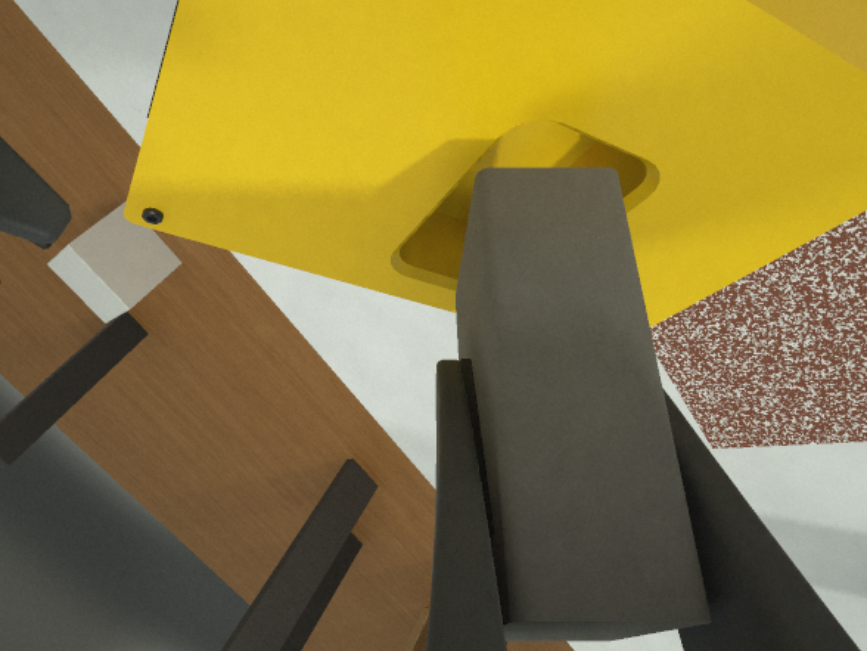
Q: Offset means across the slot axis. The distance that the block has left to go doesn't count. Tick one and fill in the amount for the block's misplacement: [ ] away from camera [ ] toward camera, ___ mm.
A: Toward camera, 7.7 mm
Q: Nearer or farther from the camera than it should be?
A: nearer
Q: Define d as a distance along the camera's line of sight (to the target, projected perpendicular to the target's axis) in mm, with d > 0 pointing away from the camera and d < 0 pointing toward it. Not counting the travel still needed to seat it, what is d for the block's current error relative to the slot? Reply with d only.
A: -7.7
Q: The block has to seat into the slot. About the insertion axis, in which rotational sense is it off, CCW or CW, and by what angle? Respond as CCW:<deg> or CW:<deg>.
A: CCW:27
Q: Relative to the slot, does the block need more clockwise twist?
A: Yes.
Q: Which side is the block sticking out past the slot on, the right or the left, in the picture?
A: right
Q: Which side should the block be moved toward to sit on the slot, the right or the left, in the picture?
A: left
